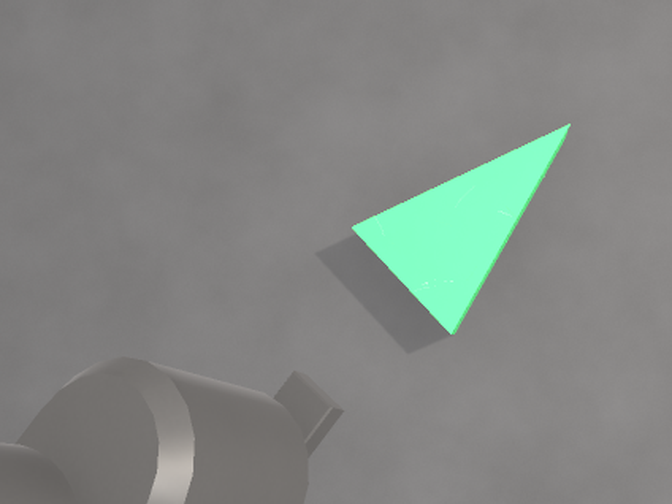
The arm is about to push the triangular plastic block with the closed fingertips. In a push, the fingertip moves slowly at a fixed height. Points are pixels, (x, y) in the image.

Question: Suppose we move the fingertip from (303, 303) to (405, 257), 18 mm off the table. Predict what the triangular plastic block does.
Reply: It slides along with almost no turn.
